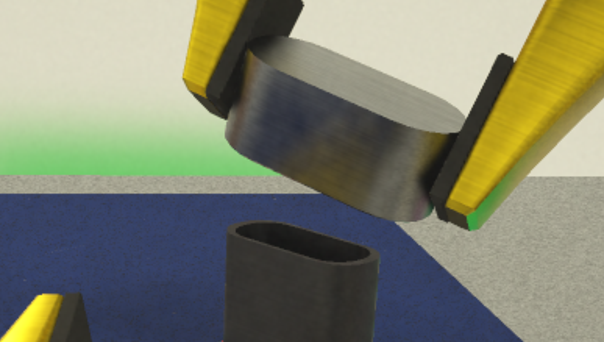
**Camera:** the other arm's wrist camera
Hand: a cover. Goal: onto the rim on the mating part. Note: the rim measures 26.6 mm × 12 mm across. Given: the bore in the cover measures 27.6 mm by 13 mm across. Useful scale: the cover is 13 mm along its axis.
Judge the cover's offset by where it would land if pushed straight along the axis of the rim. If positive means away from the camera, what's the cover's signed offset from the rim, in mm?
-10 mm
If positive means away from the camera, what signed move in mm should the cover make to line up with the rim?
+10 mm
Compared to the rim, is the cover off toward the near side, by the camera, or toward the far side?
Toward the near side, 10 mm.
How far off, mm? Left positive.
-3 mm
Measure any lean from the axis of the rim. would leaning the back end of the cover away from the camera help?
yes
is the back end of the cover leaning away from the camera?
no
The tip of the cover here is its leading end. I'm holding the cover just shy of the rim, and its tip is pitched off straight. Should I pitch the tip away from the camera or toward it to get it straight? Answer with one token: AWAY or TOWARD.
TOWARD
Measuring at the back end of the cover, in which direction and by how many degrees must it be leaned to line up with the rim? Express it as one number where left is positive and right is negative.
+14°
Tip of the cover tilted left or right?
Left
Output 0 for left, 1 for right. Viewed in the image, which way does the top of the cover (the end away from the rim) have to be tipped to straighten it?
0
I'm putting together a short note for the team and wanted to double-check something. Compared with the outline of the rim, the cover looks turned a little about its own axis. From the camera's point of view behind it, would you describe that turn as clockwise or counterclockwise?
Counterclockwise
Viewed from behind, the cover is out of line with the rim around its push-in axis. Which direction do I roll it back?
Clockwise
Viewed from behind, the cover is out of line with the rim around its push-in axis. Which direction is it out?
Counterclockwise
